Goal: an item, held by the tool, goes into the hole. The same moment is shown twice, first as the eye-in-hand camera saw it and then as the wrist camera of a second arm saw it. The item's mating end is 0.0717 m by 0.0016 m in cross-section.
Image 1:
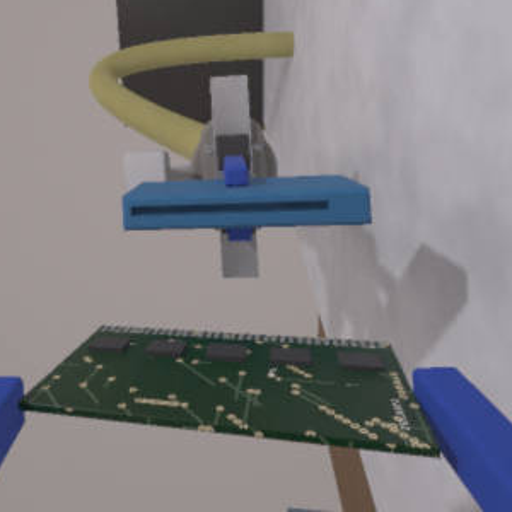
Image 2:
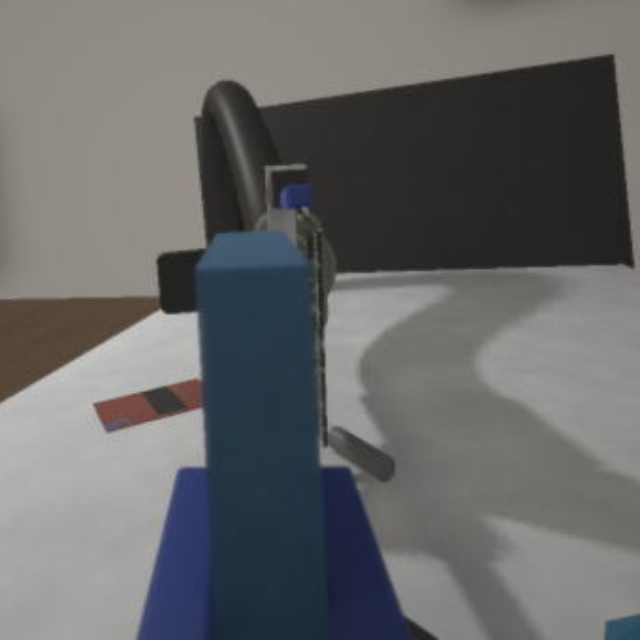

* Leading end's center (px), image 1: (234, 336)
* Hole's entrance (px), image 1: (227, 208)
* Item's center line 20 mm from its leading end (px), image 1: (222, 372)
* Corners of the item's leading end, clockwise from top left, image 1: (107, 325), (382, 341), (383, 348), (107, 331)
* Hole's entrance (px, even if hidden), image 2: (256, 428)
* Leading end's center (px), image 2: (322, 342)
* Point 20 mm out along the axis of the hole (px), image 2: (254, 389)
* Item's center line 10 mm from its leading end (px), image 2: (316, 329)
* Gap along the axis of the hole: 57.3 mm
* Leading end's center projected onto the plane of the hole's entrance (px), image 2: (363, 429)
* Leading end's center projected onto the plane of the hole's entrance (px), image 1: (232, 267)
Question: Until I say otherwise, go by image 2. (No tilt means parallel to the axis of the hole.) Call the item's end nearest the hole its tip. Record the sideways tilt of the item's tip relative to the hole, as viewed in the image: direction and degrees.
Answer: Right, 2°
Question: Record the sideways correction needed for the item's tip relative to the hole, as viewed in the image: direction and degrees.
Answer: Left, 2°
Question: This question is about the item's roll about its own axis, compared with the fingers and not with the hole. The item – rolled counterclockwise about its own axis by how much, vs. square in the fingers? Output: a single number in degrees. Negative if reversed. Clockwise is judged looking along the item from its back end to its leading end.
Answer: -1
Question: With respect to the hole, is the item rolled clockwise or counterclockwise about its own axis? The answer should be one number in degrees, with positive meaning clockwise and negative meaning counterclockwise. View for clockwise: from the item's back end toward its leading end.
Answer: 0
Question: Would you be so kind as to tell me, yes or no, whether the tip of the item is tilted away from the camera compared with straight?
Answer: Yes
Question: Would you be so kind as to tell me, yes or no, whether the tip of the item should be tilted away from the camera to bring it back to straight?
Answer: No
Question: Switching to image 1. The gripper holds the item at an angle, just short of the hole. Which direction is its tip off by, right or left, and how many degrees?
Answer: Right, 8 degrees
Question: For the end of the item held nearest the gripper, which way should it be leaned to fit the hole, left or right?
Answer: right
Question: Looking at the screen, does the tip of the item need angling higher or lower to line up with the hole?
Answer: Higher
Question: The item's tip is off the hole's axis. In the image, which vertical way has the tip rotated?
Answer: Down
